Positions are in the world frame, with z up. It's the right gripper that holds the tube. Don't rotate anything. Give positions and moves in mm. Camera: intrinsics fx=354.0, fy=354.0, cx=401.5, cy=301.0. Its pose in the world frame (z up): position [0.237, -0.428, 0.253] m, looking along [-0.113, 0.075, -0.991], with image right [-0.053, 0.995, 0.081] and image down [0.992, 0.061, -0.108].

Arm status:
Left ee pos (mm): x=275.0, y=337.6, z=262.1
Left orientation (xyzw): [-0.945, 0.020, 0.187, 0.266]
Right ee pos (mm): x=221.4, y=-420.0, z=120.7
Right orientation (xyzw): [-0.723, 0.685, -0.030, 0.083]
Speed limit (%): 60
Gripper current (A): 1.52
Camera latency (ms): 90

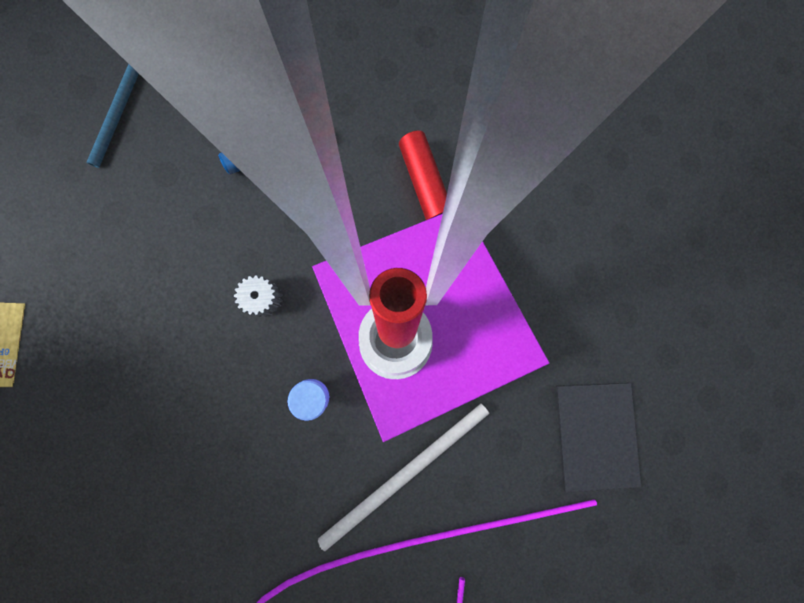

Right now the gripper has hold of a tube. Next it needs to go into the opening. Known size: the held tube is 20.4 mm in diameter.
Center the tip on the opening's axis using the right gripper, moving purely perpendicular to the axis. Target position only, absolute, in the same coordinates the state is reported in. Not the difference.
x=223.1, y=-421.0, z=120.9
